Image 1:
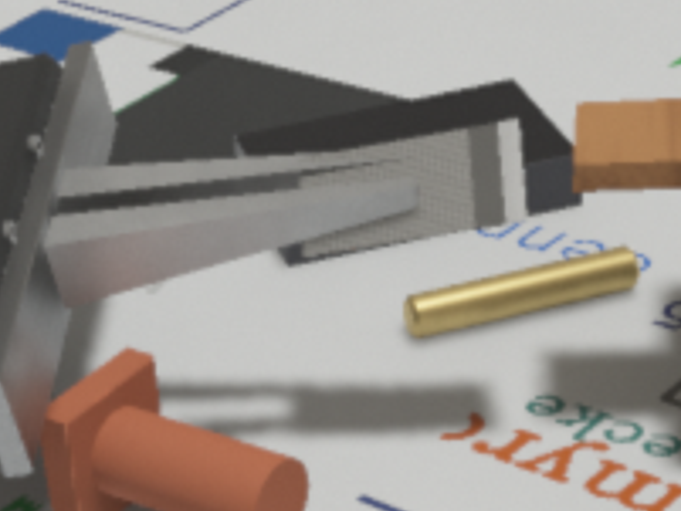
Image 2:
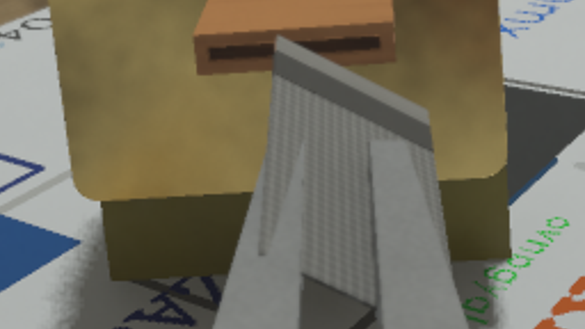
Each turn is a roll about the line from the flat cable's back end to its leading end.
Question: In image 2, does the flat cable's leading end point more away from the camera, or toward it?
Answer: Away
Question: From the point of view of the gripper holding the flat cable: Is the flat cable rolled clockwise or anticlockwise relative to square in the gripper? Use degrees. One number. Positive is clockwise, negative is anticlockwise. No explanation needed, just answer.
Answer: 29
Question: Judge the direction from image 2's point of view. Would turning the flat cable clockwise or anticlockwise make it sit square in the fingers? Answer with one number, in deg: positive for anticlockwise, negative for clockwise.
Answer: 29
